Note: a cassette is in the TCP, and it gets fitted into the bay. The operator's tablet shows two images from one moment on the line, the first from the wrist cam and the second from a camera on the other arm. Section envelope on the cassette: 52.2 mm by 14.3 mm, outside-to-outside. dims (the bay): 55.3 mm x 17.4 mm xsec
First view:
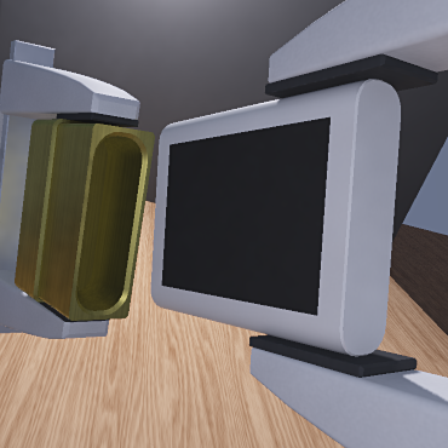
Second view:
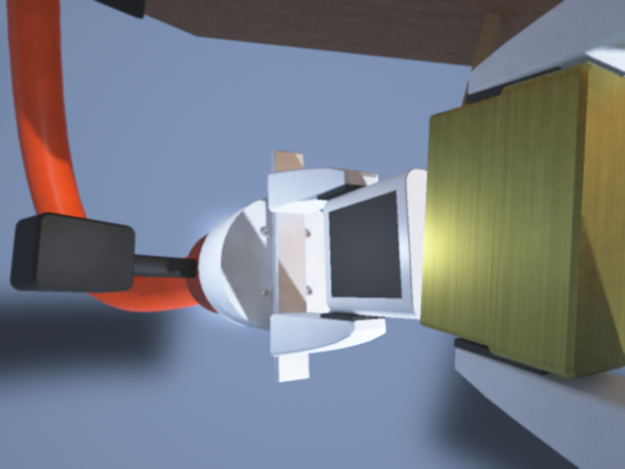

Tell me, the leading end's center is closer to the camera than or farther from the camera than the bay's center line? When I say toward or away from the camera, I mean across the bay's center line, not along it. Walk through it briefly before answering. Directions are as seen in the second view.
The second view: leading end at [424, 242], bay at [452, 222]
The first view: leading end at [174, 216], bay at [111, 226]
Let g be the gap along the axis, d the offset away from the second view's camera, and s the offset downward in the second view
s ≈ 6.7 mm
In the second view it looks 9.0 mm out along the axis: 0.74 g - 0.67 d + 0.02 s = 9.0
In the first view it looks 15.8 mm out along the axis: 0.56 g + 0.81 d - 0.17 s = 15.8
Solving: g = 19.0 mm, d = 7.8 mm
Answer: farther
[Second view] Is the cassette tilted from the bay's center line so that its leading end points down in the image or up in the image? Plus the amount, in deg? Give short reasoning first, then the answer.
Leading end at [424, 242]
50 mm back along its center line: [345, 254]
If it were straight, that would be at [344, 237]
The difference has a component of 16.7 px down in the image
At about 2.23 px/mm, that's 16.7 / 2.23 = 7.5 mm
Its rear end leans asin(7.5 / 50) = 9° that way, so its leading end points up in the image
Answer: up, 9°
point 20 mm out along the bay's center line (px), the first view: [150, 239]
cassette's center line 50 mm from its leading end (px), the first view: [340, 218]
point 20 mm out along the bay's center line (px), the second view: [406, 222]
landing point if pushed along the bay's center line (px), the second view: [469, 245]
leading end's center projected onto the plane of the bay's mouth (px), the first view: [135, 207]
